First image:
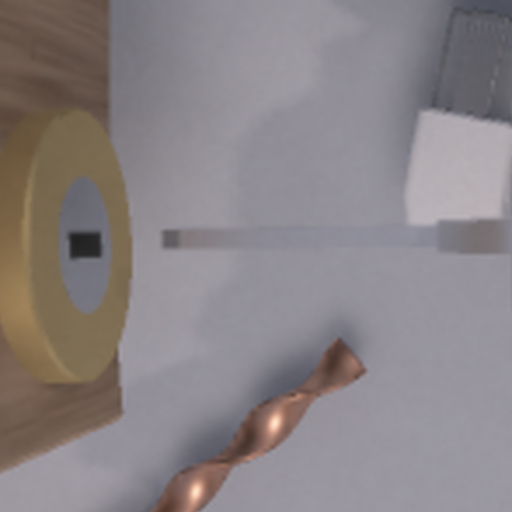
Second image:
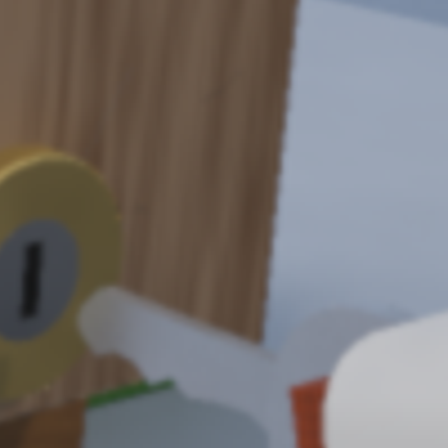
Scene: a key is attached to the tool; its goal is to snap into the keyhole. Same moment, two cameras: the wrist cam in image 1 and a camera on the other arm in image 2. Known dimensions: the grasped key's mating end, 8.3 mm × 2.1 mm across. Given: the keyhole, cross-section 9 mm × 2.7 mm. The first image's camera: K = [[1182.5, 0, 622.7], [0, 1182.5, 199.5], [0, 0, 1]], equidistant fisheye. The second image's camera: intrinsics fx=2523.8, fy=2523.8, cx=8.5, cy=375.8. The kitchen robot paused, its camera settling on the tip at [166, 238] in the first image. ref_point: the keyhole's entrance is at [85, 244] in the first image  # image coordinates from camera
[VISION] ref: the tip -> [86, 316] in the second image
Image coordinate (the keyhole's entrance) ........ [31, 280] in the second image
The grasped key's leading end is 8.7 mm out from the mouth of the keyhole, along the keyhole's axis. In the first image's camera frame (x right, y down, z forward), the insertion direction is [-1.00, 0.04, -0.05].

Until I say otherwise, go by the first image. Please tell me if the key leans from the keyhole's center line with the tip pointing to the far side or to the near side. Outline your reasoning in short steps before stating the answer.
If it were straight, the key would be seen about 71° from end-on
It's seen about 69° from end-on
Its tail end leans 71 - 69 = 2° to the near side, so its tip points to the far side
So: Far side

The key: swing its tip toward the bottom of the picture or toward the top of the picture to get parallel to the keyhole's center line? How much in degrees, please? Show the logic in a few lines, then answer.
Tip at [166, 238]
30 mm back along its center line: [447, 234]
If it were straight, that would be at [447, 228]
The difference has a component of 6.6 px toward the bottom of the picture
At about 9.94 px/mm, that's 6.6 / 9.94 = 0.7 mm
Its tail end leans asin(0.7 / 30) = 1° that way, so its tip points toward the top of the picture
So: Down, 1°
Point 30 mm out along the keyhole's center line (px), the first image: [360, 235]
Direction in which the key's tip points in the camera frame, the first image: [-1.00, 0.02, -0.02]
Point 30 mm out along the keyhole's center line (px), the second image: [225, 366]
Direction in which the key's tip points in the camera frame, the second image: [-0.64, -0.30, 0.70]
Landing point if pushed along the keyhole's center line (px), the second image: [32, 292]
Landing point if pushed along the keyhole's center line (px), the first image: [90, 241]
